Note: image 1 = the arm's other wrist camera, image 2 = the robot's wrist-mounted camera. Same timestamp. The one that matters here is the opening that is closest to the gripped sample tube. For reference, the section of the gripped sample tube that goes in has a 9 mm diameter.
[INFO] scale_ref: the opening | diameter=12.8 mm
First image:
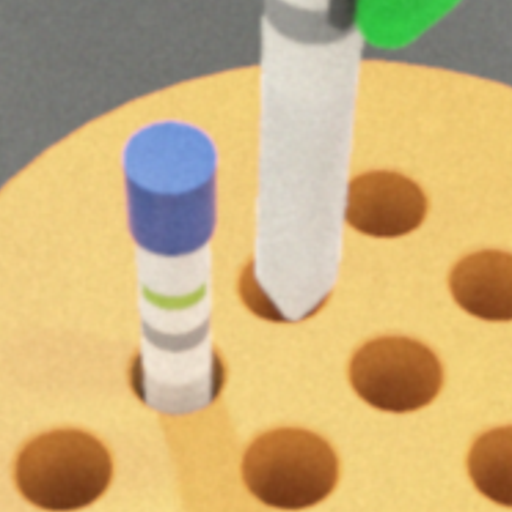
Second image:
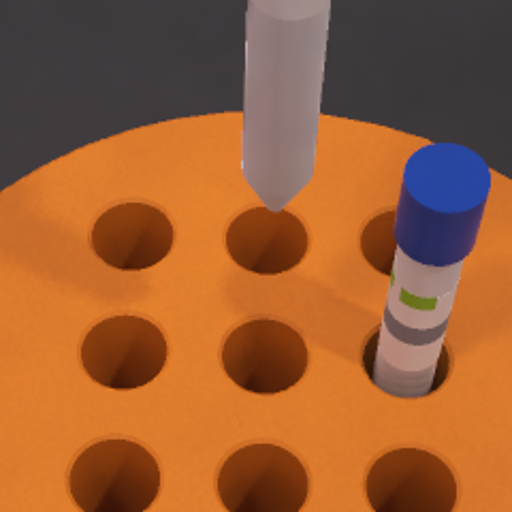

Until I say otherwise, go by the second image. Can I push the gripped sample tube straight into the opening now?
Yes. It's lined up and straight, so slide it straight in.
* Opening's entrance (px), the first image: (290, 465)
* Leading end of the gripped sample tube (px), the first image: (294, 312)
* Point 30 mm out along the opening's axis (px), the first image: (299, 334)
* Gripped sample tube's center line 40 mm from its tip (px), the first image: (310, 60)
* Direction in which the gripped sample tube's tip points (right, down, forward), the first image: [-0.01, 0.53, 0.85]
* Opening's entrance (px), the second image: (265, 353)
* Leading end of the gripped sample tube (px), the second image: (274, 204)
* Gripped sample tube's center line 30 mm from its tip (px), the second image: (285, 46)
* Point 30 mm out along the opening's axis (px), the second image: (273, 238)
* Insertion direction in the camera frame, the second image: [-0.01, 0.52, 0.85]
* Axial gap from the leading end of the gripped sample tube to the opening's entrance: 35.6 mm
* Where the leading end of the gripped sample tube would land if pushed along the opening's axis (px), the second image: (265, 346)
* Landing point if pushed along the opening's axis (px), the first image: (283, 471)
